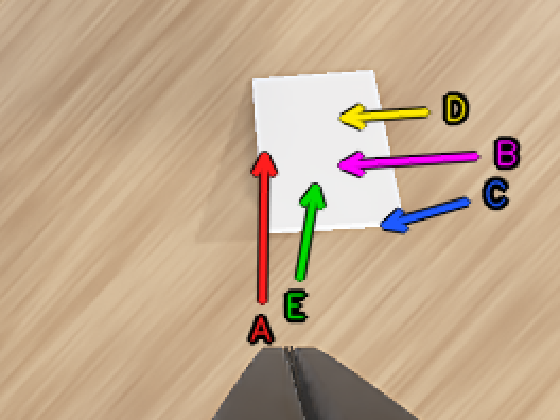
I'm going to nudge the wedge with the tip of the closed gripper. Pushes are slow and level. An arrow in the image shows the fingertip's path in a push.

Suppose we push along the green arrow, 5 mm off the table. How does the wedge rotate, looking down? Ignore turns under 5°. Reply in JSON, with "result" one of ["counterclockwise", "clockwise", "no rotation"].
{"result": "no rotation"}
